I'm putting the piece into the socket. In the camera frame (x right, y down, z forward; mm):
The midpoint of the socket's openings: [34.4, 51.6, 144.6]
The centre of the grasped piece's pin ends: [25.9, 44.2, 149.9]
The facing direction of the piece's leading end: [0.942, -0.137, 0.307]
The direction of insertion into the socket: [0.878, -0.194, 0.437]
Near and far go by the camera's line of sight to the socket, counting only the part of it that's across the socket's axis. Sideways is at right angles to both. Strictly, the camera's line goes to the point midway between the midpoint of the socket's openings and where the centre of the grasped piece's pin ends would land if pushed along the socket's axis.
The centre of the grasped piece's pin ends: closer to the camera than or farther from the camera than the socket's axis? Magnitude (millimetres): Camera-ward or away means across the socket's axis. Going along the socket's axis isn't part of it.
farther, 3.5 mm
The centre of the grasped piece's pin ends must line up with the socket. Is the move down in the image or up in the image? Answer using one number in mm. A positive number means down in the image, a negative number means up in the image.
+11.4
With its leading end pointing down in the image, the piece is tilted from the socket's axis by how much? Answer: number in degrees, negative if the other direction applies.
+7
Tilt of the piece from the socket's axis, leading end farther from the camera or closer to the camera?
closer
